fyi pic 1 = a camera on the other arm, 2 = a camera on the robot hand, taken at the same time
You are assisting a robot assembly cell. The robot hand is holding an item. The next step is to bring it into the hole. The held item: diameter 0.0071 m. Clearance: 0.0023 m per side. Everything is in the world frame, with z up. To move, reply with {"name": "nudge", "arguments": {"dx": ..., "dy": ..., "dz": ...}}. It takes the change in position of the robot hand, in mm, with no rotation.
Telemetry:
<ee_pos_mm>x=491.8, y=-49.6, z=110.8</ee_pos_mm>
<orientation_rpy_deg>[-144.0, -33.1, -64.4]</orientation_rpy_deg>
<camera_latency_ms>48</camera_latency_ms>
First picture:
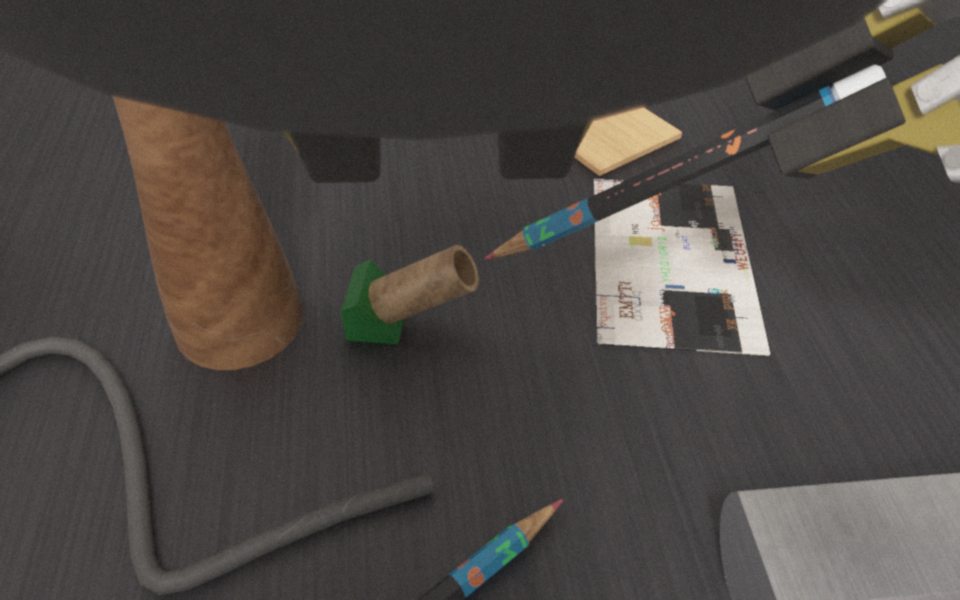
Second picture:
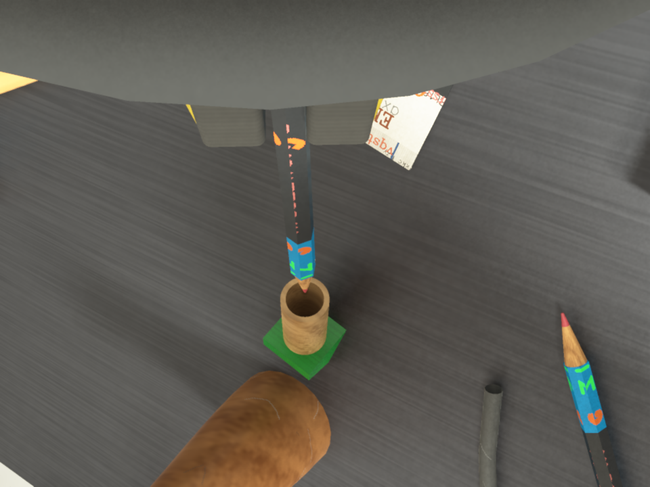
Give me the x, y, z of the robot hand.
x=491.8, y=-49.6, z=110.8
